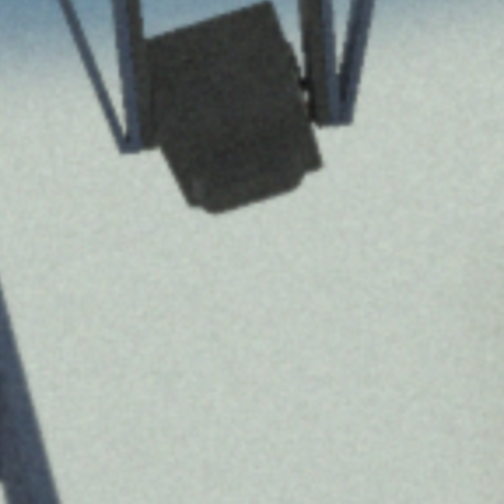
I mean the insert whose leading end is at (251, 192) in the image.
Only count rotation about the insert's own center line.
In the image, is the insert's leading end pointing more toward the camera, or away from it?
toward
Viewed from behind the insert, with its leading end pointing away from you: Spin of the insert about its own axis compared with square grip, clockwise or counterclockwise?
clockwise
